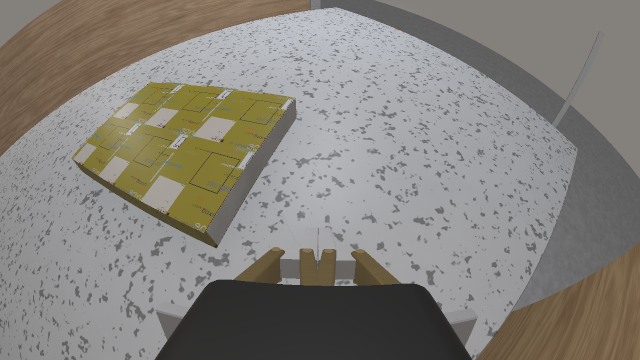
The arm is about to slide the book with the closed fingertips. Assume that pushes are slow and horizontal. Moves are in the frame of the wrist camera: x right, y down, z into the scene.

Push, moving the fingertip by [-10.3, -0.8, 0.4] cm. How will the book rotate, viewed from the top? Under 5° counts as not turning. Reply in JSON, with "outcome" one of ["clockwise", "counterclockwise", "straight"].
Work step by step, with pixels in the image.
The push goes from [318, 235] to [177, 217].
In the image, it goes mostly left.
The center of mass is at [167, 135]. Projected to the push's height, it's at [168, 139].
The push's line passes below the center of mass.
Pushing left, below the center of mass, turns it clockwise.
Answer: {"outcome": "clockwise"}
